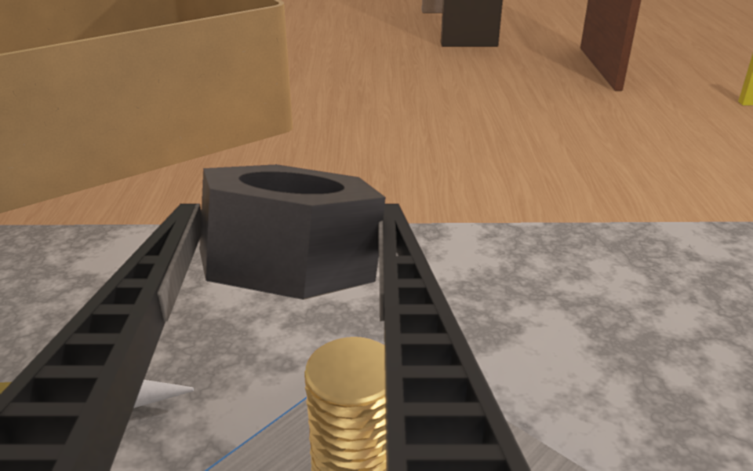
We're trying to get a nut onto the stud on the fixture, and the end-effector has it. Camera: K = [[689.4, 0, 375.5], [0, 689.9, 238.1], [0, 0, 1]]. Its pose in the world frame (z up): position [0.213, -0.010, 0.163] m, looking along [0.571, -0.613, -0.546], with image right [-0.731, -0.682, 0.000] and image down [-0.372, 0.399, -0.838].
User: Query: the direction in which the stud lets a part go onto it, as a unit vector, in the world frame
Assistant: [0.00, 0.00, -1.00]
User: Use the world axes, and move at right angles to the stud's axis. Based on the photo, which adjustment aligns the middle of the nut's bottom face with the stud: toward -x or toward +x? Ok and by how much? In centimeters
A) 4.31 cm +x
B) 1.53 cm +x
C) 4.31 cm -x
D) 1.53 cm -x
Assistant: D
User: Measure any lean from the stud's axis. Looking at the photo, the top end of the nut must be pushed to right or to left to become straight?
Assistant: left
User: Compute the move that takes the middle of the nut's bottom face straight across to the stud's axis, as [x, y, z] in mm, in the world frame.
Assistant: [-15.3, -3.0, 0.0]
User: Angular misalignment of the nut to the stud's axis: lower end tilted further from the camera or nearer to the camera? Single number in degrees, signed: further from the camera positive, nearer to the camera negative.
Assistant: -17.0
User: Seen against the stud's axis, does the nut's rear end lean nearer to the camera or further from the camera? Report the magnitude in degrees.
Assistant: Further, 17.0°
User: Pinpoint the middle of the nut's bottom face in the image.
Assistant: (285, 266)
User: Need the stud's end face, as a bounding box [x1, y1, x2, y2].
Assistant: [307, 337, 396, 399]
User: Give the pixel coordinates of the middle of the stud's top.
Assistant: (352, 366)
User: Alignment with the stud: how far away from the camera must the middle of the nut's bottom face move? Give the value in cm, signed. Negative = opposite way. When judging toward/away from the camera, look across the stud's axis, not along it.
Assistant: -0.96
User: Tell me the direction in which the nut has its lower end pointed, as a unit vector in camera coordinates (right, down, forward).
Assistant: [-0.11, 0.96, 0.26]
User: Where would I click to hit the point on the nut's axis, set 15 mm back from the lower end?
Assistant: (291, 192)
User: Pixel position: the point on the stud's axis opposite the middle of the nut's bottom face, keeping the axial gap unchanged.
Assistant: (350, 291)
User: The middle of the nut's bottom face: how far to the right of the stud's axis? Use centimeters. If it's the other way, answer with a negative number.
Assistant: -1.22
